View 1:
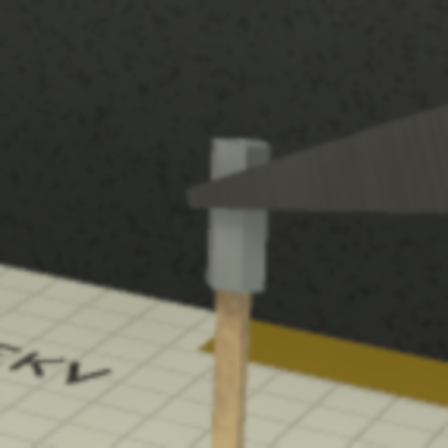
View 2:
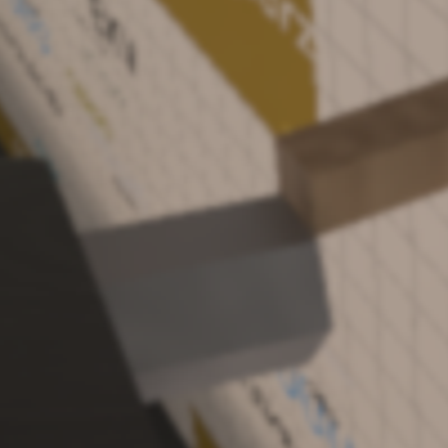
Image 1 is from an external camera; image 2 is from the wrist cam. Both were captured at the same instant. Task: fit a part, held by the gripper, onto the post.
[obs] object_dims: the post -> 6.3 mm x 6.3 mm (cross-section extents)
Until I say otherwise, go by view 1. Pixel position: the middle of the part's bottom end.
[235, 287]
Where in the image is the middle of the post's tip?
[234, 283]
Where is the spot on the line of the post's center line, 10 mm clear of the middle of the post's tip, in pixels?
[235, 242]
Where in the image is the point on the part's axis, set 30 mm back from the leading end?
[240, 158]
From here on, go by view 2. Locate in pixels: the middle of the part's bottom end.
[297, 277]
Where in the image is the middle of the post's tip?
[294, 187]
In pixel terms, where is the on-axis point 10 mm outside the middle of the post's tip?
[180, 228]
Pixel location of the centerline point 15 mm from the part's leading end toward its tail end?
[120, 315]
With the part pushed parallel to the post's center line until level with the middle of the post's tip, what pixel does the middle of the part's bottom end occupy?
[315, 271]
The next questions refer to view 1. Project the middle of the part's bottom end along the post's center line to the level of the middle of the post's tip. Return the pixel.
[234, 294]
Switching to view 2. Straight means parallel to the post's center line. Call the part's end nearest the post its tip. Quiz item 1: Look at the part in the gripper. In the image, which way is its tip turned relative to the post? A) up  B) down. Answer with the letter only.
B
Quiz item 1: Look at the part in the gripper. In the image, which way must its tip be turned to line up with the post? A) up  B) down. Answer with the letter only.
A
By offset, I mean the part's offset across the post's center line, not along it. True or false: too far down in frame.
True
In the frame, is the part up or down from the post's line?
It's down from the line in the frame.
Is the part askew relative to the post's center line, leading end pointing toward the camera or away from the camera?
Away
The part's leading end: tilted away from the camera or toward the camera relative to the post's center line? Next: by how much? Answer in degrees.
Away, 3°
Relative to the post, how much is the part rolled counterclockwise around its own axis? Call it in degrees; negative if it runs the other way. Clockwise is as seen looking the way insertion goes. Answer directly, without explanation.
-30
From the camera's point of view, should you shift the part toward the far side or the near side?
The near side
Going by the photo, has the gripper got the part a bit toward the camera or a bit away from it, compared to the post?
A bit away from the camera, 2.4 mm.
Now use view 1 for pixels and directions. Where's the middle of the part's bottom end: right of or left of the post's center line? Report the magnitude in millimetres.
Right, 0.3 mm
